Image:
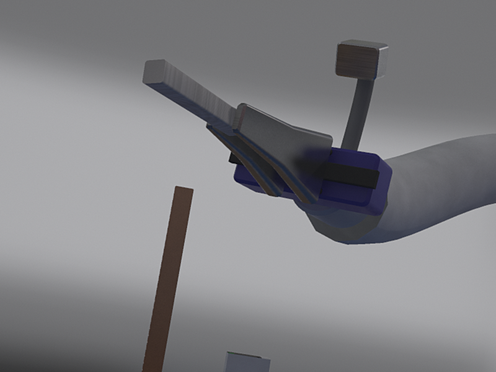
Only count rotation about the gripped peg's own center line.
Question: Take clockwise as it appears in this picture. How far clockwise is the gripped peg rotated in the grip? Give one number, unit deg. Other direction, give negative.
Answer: -9
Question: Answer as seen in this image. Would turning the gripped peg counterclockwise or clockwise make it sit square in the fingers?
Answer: Clockwise
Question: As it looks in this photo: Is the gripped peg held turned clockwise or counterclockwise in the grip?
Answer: Counterclockwise
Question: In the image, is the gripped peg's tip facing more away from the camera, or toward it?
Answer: Toward
